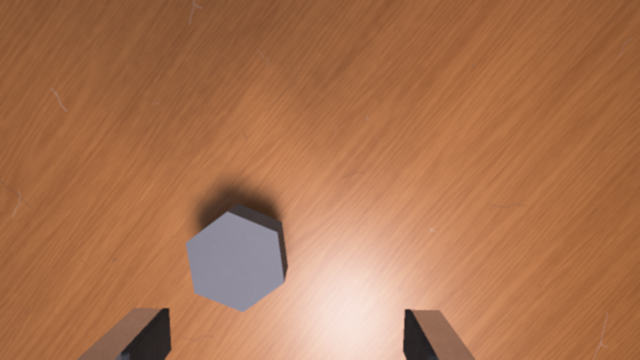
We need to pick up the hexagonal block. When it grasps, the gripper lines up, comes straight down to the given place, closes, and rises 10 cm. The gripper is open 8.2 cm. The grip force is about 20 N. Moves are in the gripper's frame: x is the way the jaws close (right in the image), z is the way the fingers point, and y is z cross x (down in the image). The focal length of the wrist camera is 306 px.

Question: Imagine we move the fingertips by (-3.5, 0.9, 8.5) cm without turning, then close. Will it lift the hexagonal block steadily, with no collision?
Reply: Yes.

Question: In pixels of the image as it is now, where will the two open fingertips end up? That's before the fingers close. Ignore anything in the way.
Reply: (179, 260) and (309, 261)

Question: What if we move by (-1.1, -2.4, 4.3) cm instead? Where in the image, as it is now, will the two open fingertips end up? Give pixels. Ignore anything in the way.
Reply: (188, 228) and (358, 229)

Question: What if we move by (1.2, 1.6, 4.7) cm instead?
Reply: (239, 301) and (399, 302)

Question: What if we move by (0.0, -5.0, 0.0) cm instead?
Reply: (163, 186) and (409, 189)

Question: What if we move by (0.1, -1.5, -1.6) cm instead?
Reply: (147, 312) and (424, 313)

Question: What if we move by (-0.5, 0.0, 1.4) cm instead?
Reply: (174, 307) and (381, 308)

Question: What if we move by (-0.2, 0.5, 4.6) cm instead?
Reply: (211, 282) and (374, 283)

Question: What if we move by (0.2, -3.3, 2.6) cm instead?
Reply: (202, 217) and (395, 219)
